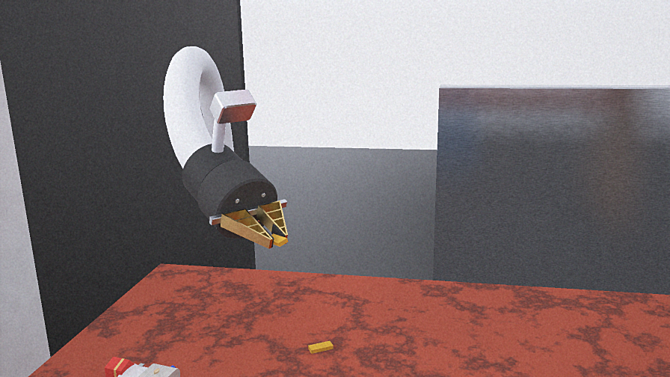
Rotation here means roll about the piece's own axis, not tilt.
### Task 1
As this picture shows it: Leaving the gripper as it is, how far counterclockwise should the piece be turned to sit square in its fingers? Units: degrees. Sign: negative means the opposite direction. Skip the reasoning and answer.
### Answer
-15
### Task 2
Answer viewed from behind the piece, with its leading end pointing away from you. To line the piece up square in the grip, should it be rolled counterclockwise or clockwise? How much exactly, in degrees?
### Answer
15° counterclockwise
